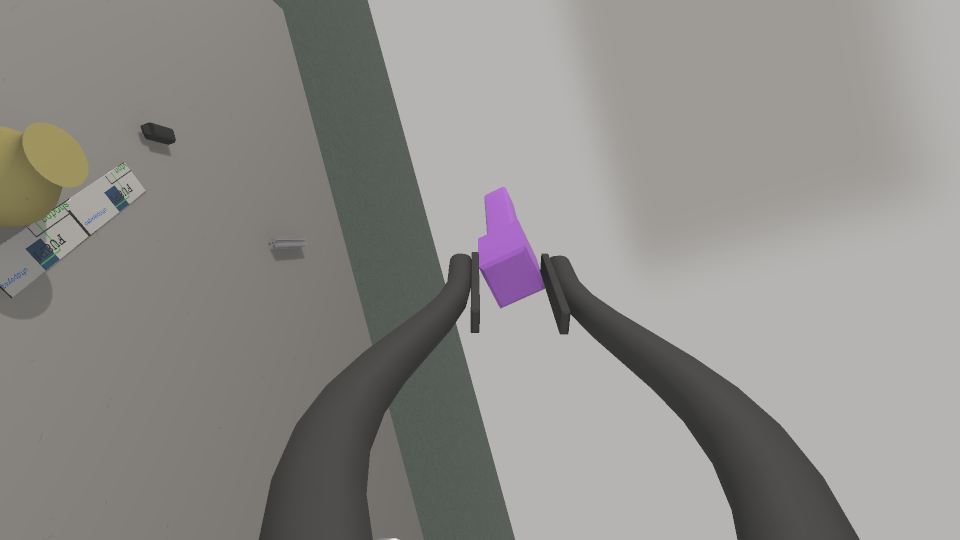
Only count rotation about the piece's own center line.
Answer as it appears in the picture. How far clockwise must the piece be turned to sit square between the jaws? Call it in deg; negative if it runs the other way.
+28
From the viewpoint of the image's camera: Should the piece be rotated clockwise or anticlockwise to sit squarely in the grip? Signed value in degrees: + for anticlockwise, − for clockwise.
-28
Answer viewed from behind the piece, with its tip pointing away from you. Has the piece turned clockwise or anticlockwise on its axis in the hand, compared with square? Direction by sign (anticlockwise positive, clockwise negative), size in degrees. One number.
+28
